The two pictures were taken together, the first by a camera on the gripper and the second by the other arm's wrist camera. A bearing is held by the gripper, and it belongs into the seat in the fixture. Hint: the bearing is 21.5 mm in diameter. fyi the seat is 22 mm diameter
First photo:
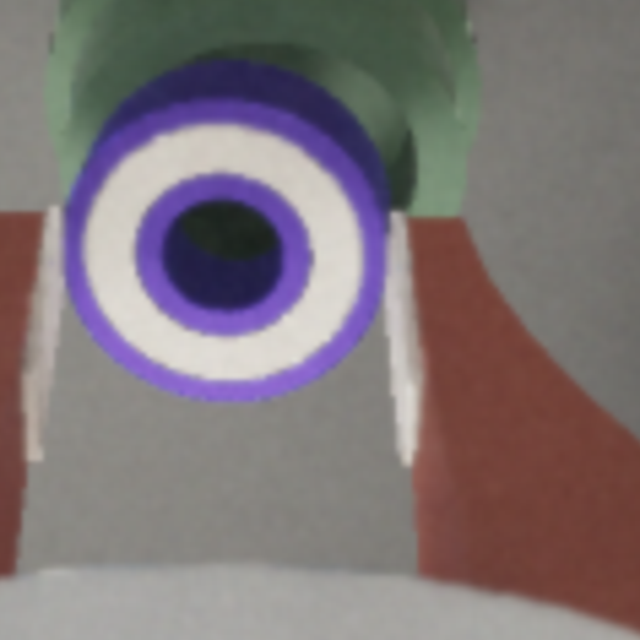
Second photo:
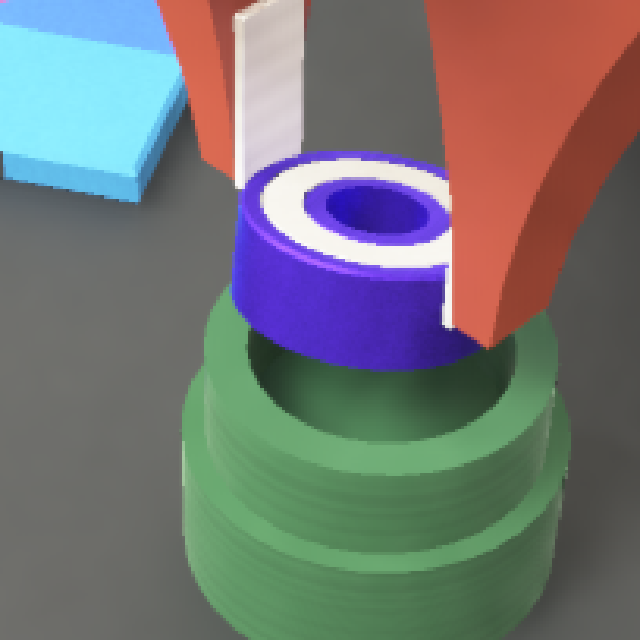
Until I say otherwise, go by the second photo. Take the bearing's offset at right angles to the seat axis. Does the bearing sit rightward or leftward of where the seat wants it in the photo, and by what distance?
Leftward, 2 mm

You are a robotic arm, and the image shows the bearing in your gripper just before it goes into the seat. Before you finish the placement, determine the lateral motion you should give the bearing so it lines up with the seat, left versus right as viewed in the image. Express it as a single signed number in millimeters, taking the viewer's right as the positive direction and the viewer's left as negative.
+2 mm

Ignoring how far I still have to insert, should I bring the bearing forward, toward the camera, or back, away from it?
I should bring it forward.

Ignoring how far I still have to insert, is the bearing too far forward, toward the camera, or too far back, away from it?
It's too far back.

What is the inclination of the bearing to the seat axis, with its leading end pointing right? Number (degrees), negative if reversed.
-4.2

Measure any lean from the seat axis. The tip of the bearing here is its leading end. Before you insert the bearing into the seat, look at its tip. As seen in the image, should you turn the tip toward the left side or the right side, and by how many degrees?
The right side, 4.2 degrees

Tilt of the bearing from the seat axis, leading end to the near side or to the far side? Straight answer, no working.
near side
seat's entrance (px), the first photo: (264, 174)
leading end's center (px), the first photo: (235, 206)
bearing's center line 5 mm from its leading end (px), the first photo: (227, 236)
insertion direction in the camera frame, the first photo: [-0.04, -0.48, 0.87]
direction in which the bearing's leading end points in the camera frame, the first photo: [0.04, -0.27, 0.96]
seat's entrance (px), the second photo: (382, 346)
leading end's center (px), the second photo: (364, 300)
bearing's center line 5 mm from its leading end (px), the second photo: (372, 244)
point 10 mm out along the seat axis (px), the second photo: (388, 251)
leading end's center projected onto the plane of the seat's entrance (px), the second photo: (362, 335)
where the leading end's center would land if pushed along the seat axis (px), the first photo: (235, 175)

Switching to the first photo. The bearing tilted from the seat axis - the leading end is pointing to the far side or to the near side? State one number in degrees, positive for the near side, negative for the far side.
-12.9
